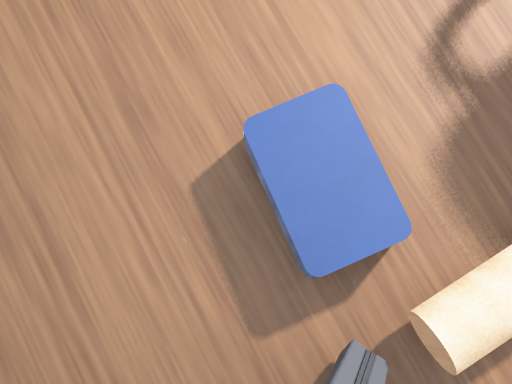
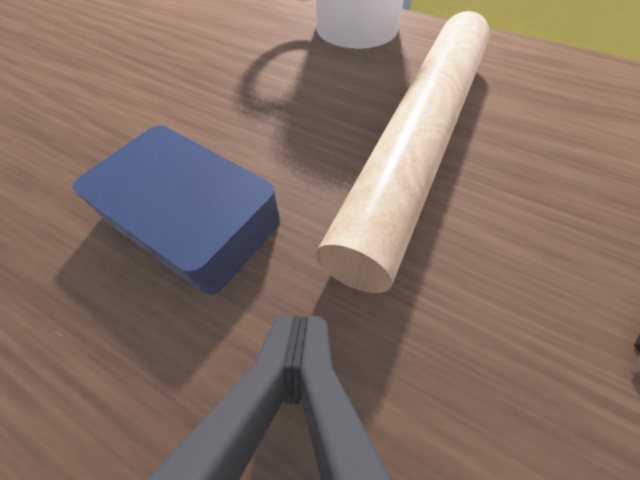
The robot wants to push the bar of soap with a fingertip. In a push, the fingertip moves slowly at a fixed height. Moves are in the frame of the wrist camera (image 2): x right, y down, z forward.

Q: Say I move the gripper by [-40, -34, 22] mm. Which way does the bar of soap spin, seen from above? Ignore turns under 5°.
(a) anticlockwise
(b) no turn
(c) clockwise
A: b

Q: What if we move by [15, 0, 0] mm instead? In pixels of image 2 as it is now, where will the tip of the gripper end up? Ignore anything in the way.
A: [339, 331]

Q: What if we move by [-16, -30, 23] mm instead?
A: [270, 252]
